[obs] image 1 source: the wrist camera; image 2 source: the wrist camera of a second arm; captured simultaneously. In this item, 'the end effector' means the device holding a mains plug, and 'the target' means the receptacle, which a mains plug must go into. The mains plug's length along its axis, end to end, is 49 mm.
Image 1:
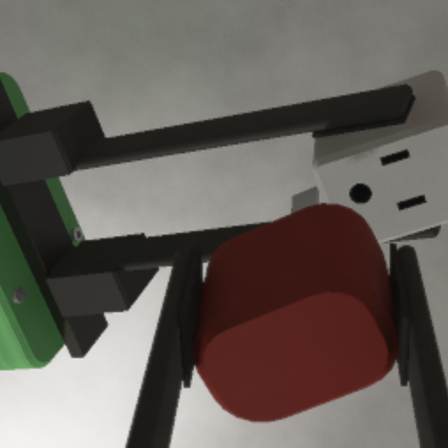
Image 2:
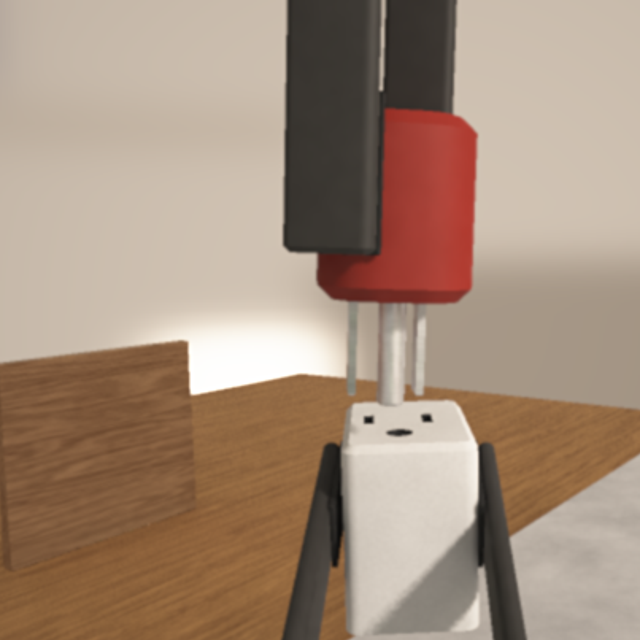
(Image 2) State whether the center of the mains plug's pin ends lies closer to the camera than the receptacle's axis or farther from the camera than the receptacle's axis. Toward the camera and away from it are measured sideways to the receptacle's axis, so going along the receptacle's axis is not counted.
closer

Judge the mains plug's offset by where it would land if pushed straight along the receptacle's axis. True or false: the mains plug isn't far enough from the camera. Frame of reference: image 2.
True

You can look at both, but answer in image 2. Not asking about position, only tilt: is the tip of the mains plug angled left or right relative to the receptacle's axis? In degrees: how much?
3 deg left

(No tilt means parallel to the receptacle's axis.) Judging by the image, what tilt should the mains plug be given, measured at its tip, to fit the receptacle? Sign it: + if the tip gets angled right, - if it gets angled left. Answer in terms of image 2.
3°

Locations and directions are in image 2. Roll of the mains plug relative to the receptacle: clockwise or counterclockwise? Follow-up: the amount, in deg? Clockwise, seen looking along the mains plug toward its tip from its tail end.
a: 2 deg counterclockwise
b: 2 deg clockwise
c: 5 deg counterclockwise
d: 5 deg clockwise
c

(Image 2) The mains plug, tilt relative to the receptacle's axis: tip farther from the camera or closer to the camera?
closer
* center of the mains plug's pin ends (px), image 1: (297, 222)
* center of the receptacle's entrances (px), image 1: (383, 186)
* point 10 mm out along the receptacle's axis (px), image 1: (384, 204)
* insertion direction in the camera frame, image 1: [0.05, -0.31, 0.95]
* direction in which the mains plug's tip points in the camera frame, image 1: [0.00, -0.35, 0.94]
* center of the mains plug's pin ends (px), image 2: (386, 398)
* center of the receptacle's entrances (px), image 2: (398, 425)
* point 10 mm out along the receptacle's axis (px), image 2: (397, 378)
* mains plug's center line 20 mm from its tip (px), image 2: (389, 289)
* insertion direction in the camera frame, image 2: [0.02, 0.99, 0.12]
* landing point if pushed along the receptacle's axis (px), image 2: (387, 455)
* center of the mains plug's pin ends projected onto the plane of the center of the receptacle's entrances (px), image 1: (299, 202)

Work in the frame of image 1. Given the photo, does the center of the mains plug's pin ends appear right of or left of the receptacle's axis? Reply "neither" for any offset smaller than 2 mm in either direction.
left

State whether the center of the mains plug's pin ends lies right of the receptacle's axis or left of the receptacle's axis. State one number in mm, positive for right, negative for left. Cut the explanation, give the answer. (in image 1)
-20.5

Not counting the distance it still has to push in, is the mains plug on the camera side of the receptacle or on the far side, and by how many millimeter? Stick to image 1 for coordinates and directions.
On the far side, 4.9 mm.

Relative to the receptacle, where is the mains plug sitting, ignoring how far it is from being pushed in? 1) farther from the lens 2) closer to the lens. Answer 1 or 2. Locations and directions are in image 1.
1
